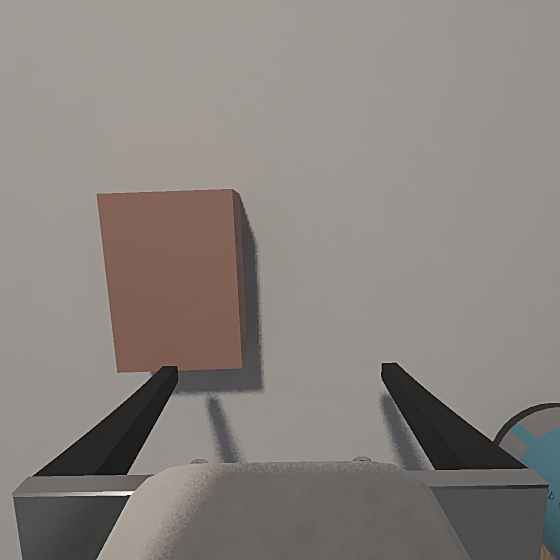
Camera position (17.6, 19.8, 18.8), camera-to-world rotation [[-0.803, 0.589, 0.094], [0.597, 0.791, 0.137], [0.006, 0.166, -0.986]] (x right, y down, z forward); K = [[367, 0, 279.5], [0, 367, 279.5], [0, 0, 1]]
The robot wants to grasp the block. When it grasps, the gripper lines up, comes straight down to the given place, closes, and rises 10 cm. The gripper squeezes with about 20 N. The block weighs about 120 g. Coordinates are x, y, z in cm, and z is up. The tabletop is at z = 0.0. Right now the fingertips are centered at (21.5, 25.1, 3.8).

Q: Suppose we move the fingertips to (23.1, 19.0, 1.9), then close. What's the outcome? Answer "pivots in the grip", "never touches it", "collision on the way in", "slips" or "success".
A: success
